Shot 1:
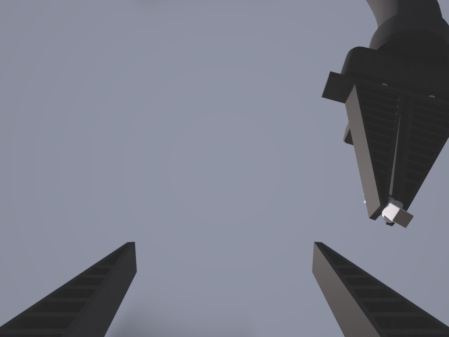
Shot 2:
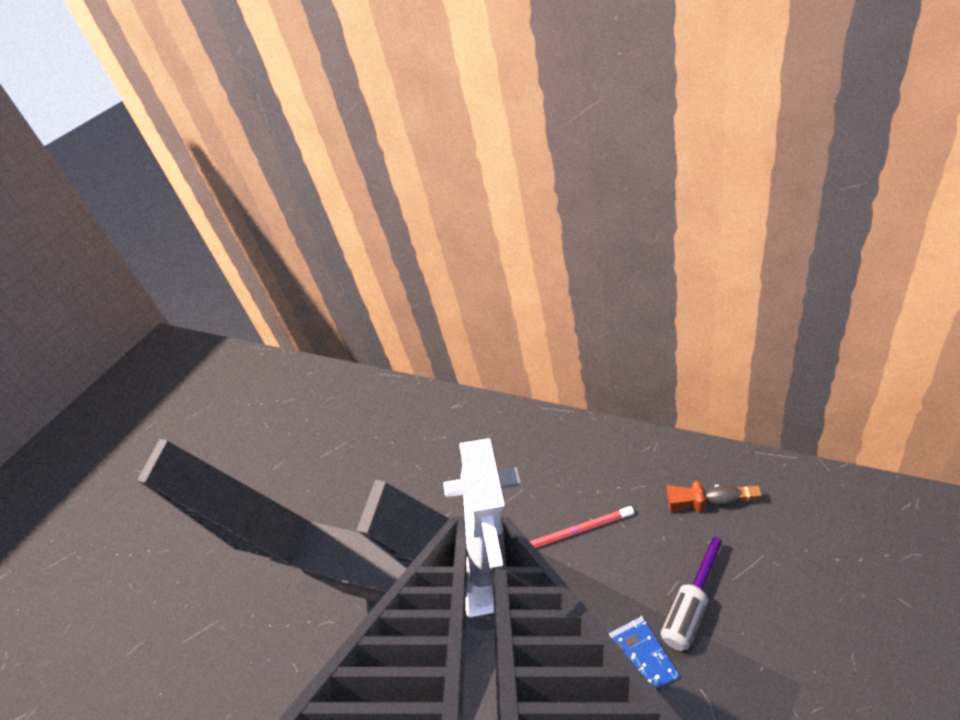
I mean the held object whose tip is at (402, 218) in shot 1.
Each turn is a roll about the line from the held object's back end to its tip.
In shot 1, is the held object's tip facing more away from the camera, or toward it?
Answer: Toward
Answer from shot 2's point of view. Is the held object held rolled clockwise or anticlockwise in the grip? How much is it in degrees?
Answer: Anticlockwise, 10°
